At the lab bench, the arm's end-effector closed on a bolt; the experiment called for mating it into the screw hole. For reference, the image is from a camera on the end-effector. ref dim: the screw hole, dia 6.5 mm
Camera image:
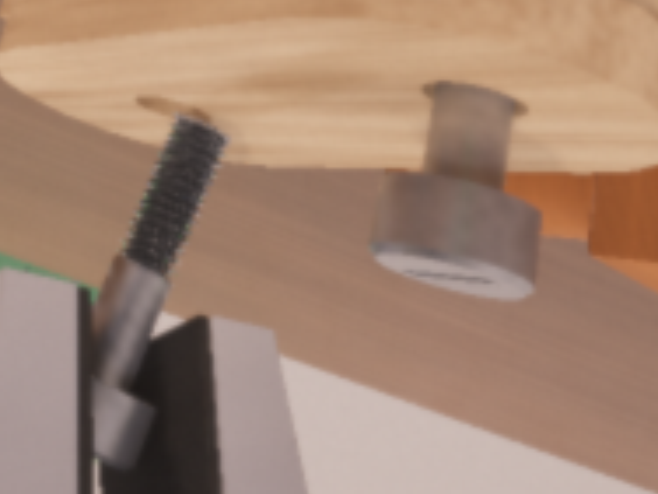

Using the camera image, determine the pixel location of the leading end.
[203, 125]
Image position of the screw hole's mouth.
[173, 109]
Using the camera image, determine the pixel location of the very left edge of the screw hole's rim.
[134, 98]
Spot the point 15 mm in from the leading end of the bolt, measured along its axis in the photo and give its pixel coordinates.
[127, 309]
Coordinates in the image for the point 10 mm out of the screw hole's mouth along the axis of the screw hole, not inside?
[143, 234]
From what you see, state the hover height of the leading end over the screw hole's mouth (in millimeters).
1
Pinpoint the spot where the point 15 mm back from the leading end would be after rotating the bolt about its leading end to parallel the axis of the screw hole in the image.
[158, 321]
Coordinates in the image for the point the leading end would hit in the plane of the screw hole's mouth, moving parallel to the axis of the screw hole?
[206, 114]
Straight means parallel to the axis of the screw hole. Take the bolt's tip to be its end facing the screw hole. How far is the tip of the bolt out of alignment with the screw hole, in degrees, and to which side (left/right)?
10 degrees, right
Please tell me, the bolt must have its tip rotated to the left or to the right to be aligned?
To the left.
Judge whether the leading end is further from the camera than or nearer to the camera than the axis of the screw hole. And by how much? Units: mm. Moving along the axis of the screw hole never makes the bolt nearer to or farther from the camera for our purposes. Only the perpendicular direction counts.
2 mm nearer
